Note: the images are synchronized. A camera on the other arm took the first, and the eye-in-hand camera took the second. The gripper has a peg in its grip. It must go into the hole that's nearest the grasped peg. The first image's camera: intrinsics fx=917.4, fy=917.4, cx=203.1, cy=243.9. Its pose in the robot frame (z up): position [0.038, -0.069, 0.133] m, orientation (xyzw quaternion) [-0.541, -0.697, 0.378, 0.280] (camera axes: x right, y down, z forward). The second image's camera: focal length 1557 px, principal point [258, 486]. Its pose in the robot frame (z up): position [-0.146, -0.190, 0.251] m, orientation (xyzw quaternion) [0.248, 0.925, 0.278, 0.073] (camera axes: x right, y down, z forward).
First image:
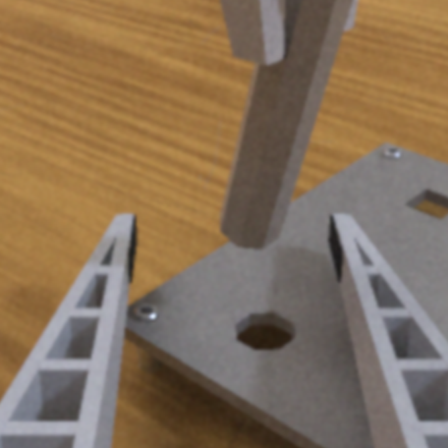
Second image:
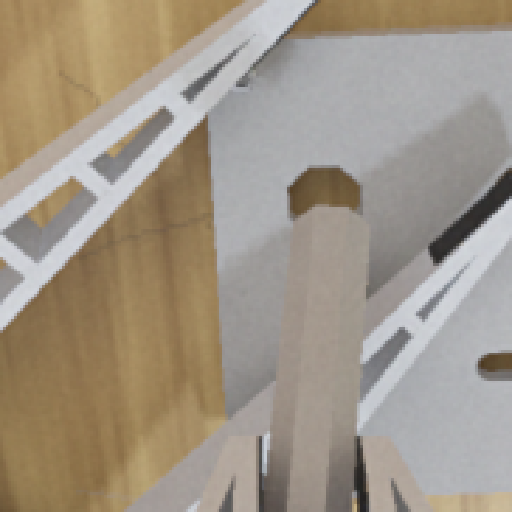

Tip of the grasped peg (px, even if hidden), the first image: [249, 228]
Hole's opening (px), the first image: [264, 330]
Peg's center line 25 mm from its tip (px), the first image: [274, 134]
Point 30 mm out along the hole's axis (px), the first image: [267, 204]
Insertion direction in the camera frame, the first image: [0.02, 0.83, 0.56]
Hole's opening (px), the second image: [324, 201]
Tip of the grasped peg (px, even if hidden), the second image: [331, 232]
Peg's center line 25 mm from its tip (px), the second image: [320, 353]
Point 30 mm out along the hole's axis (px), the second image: [332, 282]
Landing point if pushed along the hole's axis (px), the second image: [325, 174]
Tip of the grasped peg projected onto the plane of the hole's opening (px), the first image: [248, 320]
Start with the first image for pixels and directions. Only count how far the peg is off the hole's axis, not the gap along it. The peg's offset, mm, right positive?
-3 mm
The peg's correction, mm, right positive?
3 mm
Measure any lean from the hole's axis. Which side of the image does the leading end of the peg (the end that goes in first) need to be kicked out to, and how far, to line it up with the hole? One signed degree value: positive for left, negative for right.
-9.8°
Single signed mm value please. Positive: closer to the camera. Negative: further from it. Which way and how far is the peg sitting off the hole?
-3
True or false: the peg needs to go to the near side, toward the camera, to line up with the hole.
True
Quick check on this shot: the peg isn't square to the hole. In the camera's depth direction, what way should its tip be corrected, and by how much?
Toward the camera, 15.8°
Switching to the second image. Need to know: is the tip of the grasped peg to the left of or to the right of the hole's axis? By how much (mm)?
1 mm right
